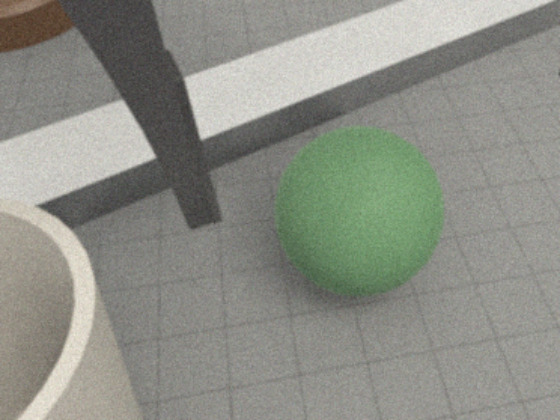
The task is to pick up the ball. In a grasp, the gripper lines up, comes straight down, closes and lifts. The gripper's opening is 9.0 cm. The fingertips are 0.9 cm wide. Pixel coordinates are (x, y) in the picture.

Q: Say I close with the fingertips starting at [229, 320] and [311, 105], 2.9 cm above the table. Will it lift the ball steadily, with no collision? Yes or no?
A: No
